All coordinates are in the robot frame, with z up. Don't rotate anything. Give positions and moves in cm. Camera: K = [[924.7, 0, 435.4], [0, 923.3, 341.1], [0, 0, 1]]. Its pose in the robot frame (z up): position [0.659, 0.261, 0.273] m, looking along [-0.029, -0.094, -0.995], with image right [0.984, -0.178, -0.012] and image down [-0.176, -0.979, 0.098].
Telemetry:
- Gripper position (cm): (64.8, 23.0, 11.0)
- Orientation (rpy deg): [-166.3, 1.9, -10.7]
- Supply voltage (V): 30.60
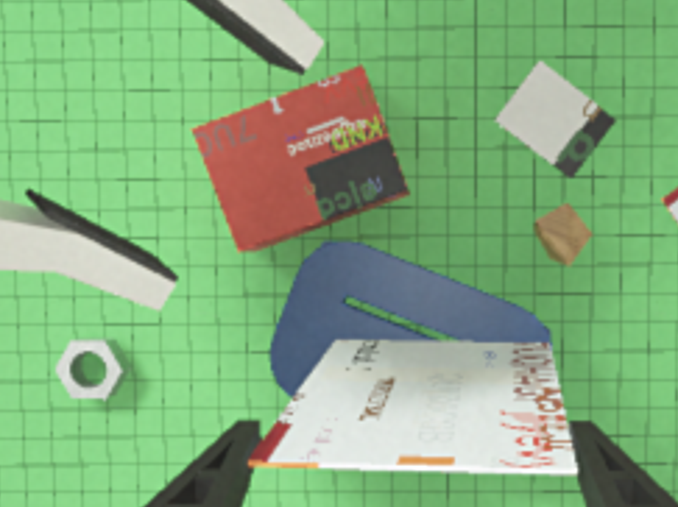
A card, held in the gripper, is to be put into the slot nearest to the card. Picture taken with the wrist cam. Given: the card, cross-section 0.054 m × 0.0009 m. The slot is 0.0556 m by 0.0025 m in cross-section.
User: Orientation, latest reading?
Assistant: [-166.3, 1.9, -10.7]
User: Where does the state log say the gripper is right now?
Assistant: (64.8, 23.0, 11.0)
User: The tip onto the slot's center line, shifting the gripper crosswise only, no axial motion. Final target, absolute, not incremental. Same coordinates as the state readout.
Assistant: (64.4, 22.9, 11.0)
